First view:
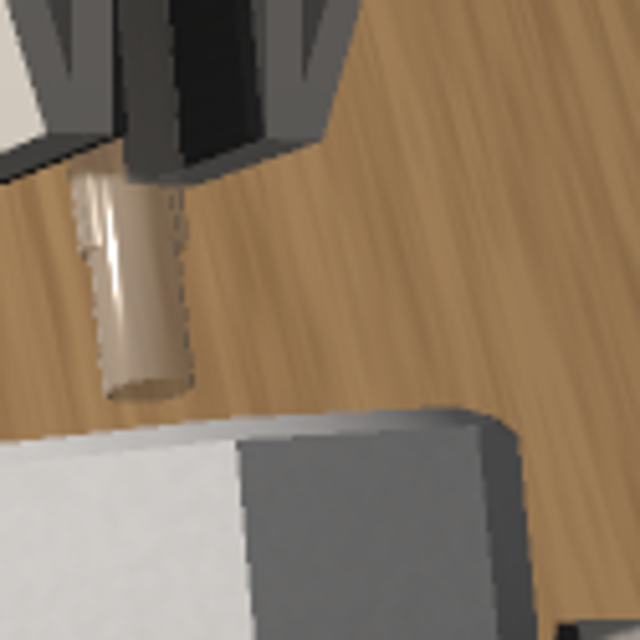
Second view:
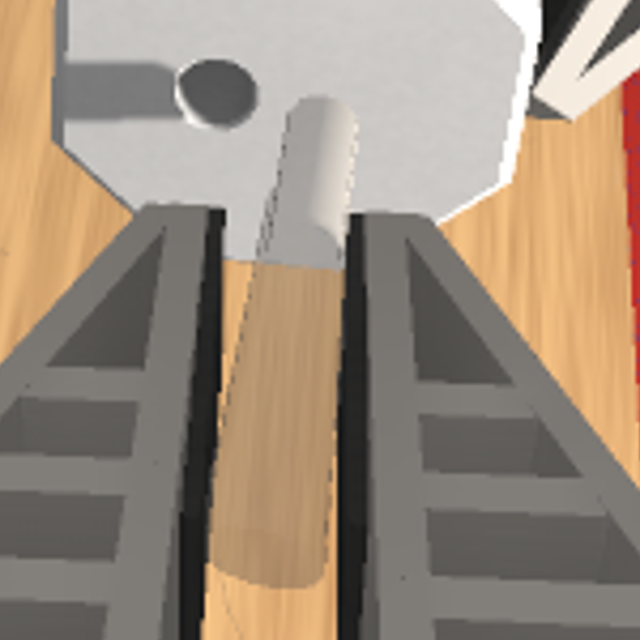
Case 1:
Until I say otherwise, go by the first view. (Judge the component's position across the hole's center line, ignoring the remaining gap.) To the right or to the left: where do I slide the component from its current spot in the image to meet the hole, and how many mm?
To the right, 5.1 mm

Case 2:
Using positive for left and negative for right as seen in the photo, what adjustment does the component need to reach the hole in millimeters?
-5.1 mm

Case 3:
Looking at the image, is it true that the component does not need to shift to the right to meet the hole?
No

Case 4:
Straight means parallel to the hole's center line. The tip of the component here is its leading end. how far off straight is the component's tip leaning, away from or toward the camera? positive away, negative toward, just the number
-11°

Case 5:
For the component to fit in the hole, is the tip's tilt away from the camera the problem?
No

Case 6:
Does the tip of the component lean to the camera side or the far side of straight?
It leans to the camera side, by 11°.

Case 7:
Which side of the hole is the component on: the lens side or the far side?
the lens side

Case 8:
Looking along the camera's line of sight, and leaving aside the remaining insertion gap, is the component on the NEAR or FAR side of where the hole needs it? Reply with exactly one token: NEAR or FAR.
NEAR

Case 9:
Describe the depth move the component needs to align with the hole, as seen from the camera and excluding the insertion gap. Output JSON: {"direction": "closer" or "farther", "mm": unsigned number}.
{"direction": "farther", "mm": 3.6}
